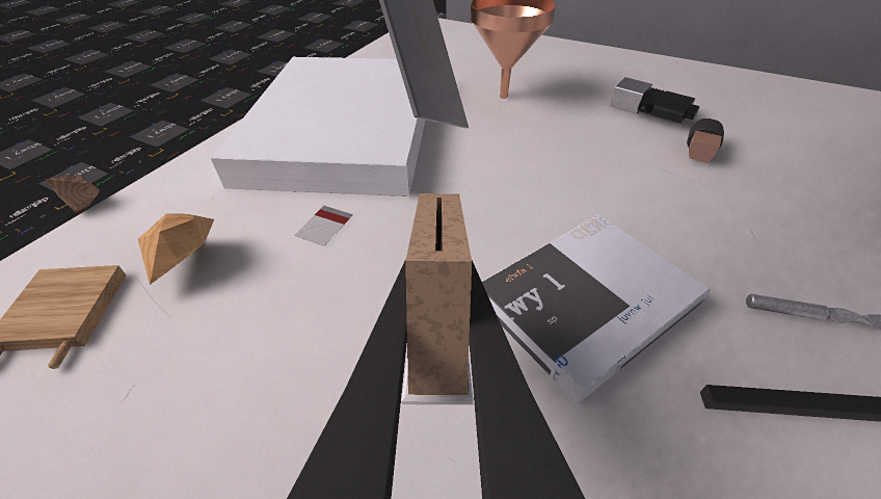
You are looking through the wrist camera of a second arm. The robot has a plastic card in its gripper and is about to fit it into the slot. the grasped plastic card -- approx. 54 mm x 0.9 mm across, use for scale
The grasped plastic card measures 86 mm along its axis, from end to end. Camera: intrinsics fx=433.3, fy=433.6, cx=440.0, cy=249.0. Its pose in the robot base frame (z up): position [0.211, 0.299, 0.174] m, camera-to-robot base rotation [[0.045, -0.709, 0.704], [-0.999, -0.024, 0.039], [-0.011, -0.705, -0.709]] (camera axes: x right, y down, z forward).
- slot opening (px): (439, 218)
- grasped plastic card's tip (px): (447, 124)
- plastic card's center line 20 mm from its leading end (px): (426, 50)
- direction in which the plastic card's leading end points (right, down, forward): [0.29, 0.95, 0.14]
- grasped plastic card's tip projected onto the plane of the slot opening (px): (446, 217)
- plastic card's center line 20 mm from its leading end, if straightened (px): (448, 43)
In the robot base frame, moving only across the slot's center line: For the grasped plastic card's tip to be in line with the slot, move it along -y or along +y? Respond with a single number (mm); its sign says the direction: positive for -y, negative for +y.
-2.0
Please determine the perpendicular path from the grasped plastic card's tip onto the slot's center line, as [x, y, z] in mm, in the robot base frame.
[-1.4, 2.0, 0.7]
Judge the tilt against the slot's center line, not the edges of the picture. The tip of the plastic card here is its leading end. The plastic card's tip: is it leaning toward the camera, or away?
toward
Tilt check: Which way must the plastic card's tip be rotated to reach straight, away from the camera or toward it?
The tip must be rotated 11° away from the camera.
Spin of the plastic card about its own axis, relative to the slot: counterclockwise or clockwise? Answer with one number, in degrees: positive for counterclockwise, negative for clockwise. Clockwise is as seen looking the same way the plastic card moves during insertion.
-14
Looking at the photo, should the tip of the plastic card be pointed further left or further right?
It should be pointed further left.
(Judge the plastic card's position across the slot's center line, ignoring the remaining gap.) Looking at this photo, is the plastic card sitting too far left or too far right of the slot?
It's sitting too far right.
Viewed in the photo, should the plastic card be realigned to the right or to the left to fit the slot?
Left
